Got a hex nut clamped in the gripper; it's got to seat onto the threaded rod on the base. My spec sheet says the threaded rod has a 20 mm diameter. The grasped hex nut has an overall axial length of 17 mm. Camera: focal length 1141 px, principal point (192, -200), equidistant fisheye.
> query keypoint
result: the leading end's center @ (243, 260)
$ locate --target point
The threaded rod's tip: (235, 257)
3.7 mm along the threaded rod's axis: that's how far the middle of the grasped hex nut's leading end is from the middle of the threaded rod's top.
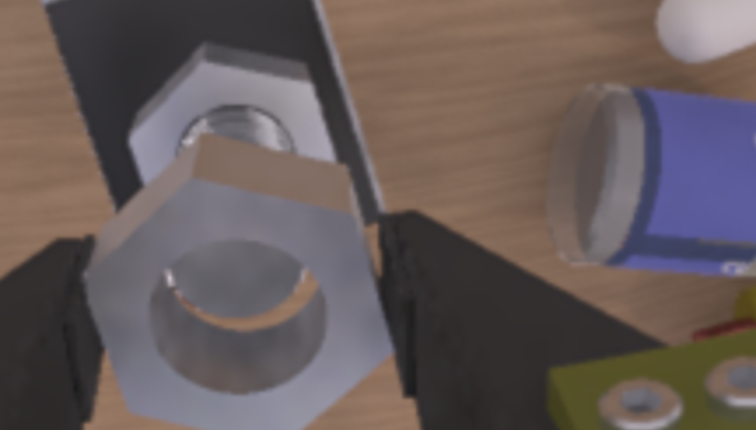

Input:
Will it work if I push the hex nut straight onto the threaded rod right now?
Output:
No. Tilt the hex nut's tail end 3° right and 2° closer to the camera, pivoting on its leading end. Move the hex nut 1.0 mm left and 1.0 mm farther from the camera. Then push it straight on.

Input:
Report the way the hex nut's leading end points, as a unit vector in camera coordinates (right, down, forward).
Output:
[0.08, -0.02, 1.00]

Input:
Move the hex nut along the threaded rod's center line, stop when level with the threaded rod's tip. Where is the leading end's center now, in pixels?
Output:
(243, 250)

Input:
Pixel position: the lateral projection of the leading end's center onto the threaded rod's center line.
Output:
(235, 268)
